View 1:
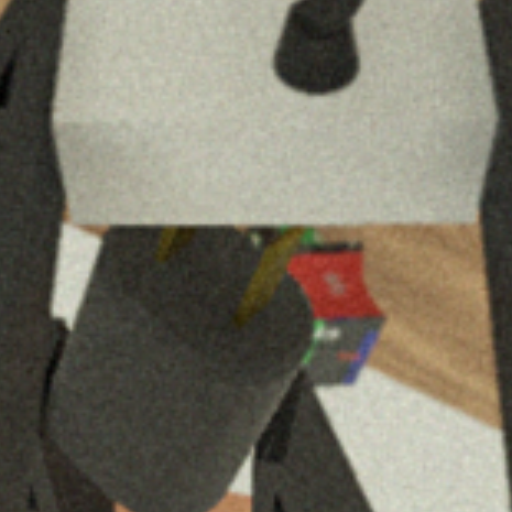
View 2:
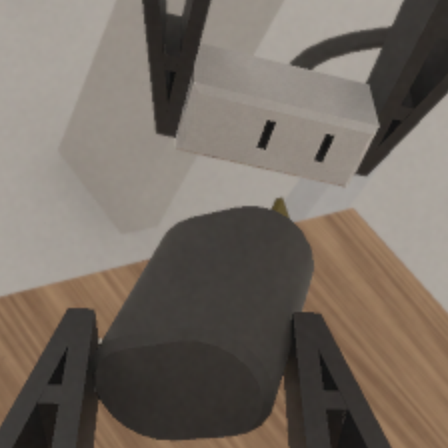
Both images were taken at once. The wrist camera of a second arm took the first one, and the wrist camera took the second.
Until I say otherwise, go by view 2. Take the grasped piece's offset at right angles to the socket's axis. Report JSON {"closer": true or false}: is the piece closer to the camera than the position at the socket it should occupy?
{"closer": false}

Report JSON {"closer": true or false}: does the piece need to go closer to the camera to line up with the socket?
{"closer": true}

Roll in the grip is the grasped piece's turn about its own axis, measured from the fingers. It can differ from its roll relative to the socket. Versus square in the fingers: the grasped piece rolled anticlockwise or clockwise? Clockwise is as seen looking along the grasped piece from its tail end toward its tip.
Anticlockwise

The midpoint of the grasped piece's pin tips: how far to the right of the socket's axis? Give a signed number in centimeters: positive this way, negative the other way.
-0.96

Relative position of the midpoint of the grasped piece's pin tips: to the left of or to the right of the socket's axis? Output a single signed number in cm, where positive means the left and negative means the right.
0.96

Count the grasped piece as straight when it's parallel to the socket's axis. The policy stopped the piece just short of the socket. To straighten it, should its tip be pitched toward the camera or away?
Its tip should be pitched toward the camera.

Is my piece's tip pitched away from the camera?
Yes.

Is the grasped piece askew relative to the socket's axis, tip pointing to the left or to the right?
Right

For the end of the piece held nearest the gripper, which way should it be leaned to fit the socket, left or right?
right

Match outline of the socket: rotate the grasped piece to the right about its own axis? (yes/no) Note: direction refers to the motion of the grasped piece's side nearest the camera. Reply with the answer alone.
Yes

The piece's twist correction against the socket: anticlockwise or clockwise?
The twist correction is clockwise.
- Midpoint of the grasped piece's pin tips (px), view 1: [246, 201]
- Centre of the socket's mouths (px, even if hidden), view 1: [310, 175]
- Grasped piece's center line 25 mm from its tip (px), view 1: [191, 324]
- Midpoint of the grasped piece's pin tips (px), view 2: [254, 217]
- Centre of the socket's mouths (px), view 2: [295, 141]
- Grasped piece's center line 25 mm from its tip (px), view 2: [223, 287]
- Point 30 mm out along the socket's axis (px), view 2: [307, 238]
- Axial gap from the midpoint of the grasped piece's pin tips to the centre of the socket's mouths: 1.62 cm
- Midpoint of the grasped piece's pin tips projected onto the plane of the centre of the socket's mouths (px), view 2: [251, 168]
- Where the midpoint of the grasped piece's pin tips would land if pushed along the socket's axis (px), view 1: [245, 112]

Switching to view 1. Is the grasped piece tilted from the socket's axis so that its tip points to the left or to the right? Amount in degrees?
Right, 17.0°
